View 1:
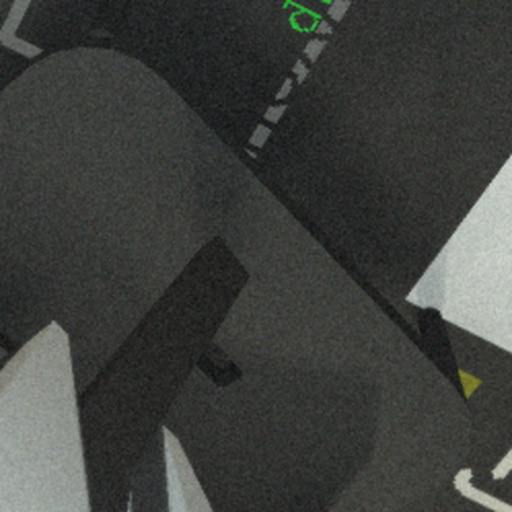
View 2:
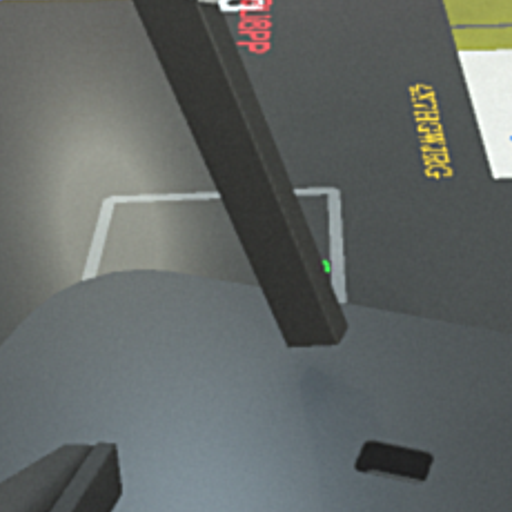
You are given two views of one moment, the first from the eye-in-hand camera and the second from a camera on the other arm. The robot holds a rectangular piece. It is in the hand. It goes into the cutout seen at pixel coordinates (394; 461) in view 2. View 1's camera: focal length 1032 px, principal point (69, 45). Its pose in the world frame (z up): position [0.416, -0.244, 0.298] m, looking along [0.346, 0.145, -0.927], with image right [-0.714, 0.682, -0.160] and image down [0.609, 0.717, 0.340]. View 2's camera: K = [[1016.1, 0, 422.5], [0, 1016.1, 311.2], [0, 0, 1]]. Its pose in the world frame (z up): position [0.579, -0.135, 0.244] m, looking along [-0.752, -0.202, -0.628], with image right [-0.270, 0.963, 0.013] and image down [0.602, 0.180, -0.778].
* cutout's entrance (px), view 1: (214, 364)
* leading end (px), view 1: (224, 263)
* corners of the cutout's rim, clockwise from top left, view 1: (184, 354), (208, 338), (244, 374), (220, 390)
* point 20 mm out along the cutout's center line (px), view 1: (210, 445)
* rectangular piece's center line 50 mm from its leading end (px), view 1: (130, 395)
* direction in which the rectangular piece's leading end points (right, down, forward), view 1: [0.36, -0.11, 0.93]
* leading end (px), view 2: (317, 336)
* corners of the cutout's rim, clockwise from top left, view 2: (366, 438), (435, 453), (423, 485), (352, 469)
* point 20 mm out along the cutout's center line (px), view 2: (393, 342)
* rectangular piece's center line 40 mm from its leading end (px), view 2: (206, 74)
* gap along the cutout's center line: 3.9 mm
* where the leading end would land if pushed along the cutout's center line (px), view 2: (319, 357)
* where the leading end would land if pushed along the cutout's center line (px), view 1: (224, 250)
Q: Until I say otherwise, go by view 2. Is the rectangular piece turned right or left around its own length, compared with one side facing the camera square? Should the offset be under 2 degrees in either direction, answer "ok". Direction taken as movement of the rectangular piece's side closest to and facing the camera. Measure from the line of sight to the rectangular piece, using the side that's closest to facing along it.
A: left
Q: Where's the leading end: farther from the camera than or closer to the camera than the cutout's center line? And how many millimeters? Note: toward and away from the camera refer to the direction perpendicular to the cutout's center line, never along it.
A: farther, 20.8 mm
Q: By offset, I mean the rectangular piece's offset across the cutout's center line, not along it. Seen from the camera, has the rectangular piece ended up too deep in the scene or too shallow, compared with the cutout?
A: Too deep
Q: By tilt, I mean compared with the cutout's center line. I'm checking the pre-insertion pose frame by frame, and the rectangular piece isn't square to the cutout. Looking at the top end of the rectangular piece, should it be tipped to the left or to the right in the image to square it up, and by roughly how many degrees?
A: To the right, about 16°
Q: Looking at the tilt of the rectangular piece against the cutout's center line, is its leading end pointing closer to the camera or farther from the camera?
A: closer
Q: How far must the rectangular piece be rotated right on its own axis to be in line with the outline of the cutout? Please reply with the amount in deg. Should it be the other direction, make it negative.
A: 0
